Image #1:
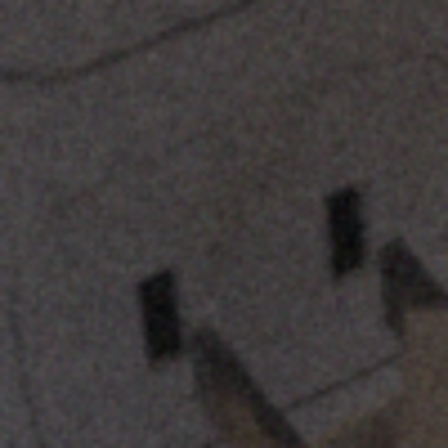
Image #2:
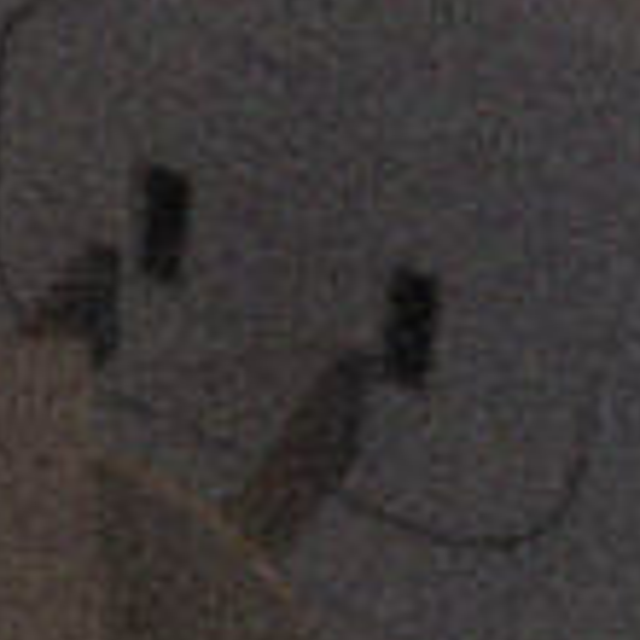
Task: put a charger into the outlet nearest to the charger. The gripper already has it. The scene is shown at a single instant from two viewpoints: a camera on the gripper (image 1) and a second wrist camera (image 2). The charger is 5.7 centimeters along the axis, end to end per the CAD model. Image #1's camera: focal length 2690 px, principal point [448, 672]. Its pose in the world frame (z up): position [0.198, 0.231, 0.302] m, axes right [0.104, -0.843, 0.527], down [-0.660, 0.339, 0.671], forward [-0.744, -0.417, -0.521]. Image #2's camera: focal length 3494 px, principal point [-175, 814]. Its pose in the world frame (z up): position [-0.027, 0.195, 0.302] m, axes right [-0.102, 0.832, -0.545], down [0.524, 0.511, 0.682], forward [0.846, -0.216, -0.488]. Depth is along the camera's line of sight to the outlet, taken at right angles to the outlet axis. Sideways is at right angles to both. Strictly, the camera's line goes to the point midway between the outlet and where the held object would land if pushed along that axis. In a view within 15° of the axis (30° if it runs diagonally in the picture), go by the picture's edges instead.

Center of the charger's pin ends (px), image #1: [296, 319]
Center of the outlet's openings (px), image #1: [258, 277]
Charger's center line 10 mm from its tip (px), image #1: [383, 424]
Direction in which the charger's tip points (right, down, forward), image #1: [-0.53, -0.67, 0.53]
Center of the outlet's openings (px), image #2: [281, 280]
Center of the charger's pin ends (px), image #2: [232, 341]
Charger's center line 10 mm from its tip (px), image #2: [120, 483]
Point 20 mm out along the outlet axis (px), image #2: [56, 563]
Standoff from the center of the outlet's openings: 4.4 mm
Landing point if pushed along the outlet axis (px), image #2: [279, 281]
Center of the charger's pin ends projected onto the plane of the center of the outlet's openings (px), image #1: [259, 275]
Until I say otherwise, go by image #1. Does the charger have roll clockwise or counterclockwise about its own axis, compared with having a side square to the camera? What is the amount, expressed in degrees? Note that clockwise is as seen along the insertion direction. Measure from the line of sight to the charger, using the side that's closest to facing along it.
23.0° clockwise
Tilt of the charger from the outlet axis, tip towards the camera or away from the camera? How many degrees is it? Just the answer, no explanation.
0.4° away
